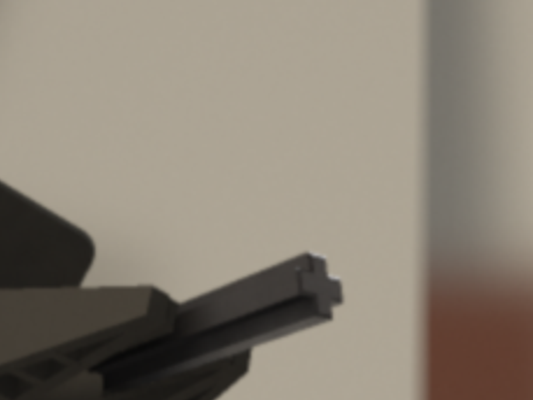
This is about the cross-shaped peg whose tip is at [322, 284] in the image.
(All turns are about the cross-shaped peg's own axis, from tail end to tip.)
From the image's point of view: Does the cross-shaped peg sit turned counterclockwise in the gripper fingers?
yes
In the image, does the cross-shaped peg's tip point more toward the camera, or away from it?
toward
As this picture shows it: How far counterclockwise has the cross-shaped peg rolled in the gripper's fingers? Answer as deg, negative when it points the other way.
19
